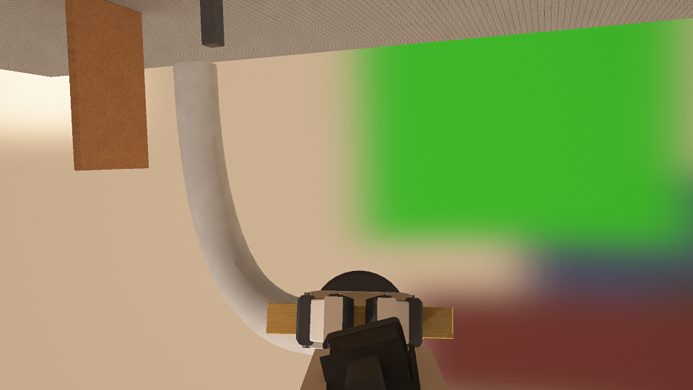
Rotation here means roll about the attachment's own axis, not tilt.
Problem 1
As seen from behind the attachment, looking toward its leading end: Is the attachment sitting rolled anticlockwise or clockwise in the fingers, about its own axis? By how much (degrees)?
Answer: 13 deg anticlockwise

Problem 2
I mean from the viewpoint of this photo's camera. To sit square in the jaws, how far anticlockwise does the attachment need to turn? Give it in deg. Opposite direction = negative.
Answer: -13

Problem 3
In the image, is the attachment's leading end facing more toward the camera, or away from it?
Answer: away
